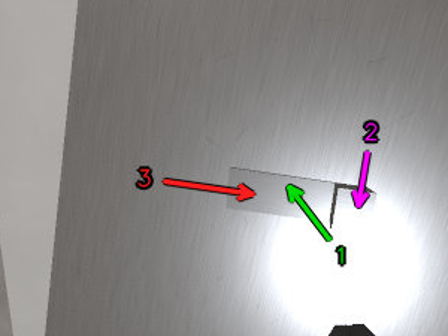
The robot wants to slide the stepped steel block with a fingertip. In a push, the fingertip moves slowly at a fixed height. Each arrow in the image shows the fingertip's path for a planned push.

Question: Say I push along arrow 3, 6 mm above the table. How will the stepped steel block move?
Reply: It slides along with almost no turn.

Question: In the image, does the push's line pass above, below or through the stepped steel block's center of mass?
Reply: Through it

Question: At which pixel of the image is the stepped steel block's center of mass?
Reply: (323, 203)

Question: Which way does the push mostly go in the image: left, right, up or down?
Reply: right

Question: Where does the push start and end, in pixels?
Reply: From (165, 181) to (251, 194)
